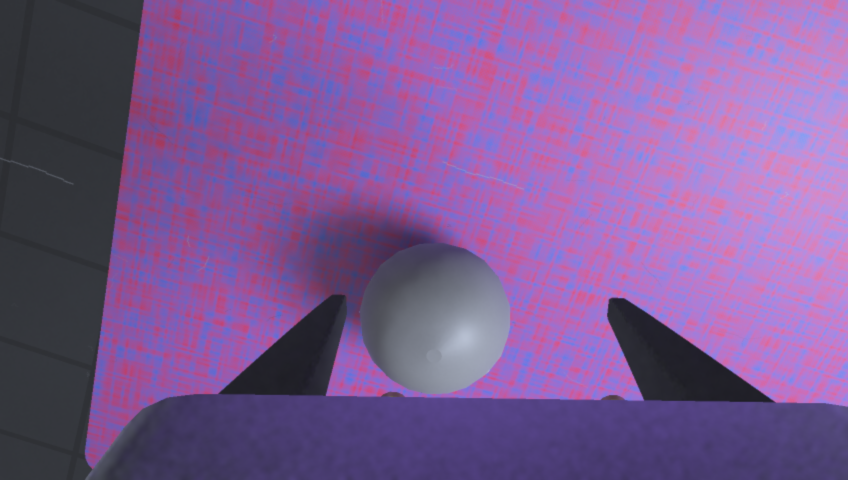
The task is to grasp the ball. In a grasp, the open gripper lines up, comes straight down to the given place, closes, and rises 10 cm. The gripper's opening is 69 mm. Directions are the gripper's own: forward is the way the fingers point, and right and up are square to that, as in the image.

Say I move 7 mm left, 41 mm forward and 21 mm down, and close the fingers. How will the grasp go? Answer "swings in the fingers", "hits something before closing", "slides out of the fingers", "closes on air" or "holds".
holds
